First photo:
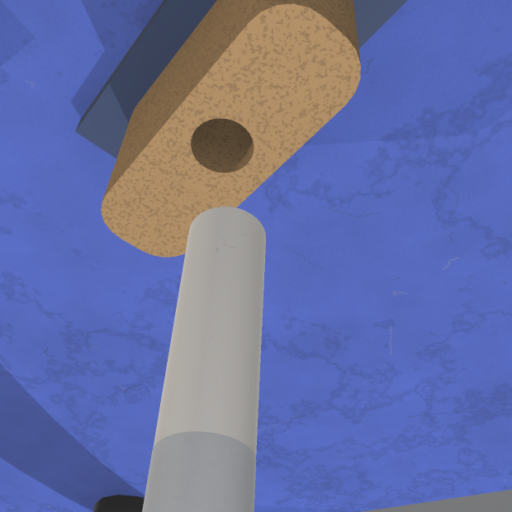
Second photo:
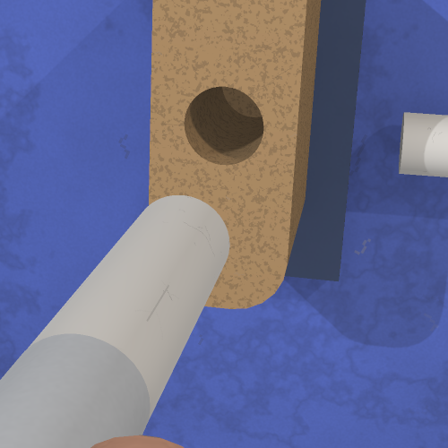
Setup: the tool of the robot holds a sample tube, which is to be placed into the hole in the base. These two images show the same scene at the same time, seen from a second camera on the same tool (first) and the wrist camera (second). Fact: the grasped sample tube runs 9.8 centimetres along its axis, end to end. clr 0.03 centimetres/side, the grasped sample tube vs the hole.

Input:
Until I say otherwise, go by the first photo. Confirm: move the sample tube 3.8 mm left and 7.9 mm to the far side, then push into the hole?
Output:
Yes. It's already straight, so go ahead.
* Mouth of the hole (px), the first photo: (222, 146)
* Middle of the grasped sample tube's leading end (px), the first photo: (227, 233)
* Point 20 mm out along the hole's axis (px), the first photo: (214, 196)
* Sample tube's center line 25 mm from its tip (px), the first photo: (217, 331)
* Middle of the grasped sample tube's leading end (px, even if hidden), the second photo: (183, 239)
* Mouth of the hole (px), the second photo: (223, 126)
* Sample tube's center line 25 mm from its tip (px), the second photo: (140, 304)
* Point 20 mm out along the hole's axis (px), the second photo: (204, 152)
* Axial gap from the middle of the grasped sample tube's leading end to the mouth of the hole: 40.6 mm
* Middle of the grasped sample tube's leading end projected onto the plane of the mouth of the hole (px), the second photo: (225, 169)
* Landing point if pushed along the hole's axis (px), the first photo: (241, 121)
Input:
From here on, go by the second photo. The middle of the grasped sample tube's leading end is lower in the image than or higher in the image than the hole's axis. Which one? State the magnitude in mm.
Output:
8.8 mm lower
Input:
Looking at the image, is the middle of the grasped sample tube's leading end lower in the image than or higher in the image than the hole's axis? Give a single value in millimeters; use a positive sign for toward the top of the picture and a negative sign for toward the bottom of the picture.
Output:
-8.8
